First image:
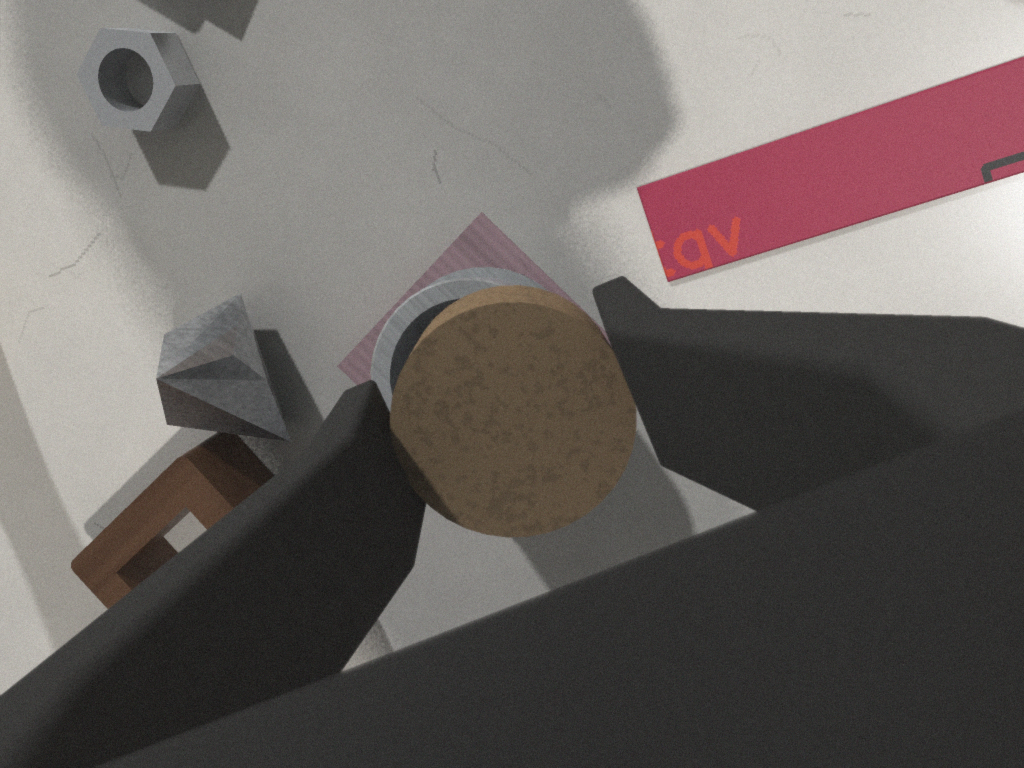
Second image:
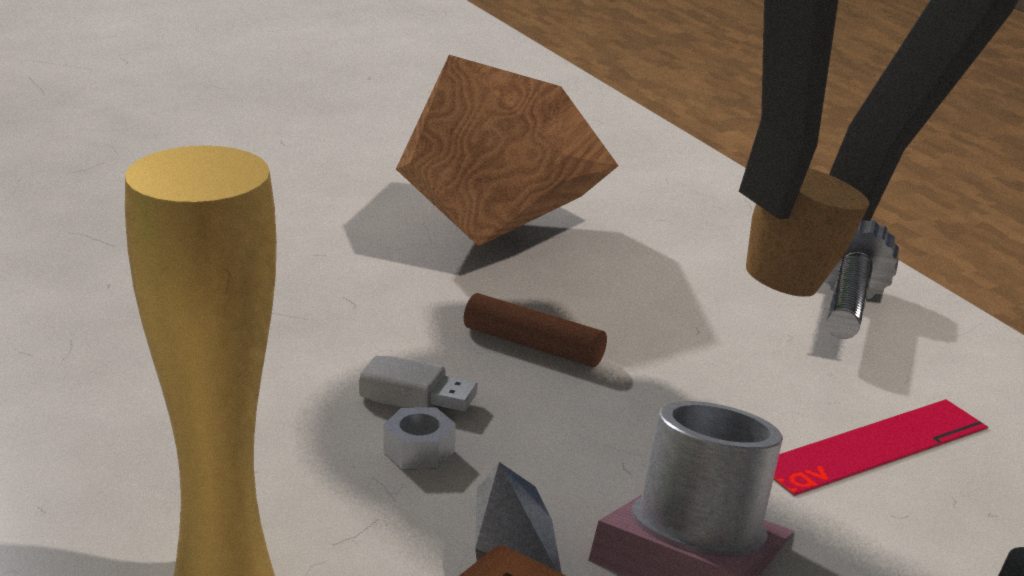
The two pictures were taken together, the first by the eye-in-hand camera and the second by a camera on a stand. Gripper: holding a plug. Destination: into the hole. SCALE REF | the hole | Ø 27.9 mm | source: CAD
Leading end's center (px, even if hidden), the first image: x=512, y=361
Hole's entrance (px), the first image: x=467, y=377
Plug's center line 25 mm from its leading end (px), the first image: x=513, y=413
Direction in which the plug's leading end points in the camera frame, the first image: [0.00, -0.27, 0.96]
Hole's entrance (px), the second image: x=721, y=423
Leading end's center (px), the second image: x=780, y=278
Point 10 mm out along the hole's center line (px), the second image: x=728, y=390
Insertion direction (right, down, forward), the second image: [-0.17, 0.95, 0.25]
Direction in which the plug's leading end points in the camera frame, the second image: [-0.28, 0.87, 0.39]
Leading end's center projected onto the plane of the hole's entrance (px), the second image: x=749, y=418
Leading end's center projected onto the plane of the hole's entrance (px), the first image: x=530, y=343

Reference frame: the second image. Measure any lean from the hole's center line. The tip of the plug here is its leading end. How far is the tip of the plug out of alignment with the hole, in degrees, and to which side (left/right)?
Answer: 8 degrees, left

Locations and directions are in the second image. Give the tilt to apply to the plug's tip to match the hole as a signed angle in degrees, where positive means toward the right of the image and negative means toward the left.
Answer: +8°

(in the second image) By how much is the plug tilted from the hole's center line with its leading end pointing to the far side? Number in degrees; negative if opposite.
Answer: 7

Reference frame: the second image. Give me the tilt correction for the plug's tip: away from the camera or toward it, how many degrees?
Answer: Toward the camera, 7°

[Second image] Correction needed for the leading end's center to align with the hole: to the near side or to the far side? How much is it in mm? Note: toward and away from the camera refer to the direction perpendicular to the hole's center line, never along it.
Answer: Near side, 10 mm

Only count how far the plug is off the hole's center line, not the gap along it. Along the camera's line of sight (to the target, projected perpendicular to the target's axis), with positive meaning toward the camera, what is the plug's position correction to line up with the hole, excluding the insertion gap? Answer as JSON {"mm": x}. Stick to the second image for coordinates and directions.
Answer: {"mm": 10}

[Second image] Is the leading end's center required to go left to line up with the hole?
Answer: Yes

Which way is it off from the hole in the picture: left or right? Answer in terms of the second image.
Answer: Right
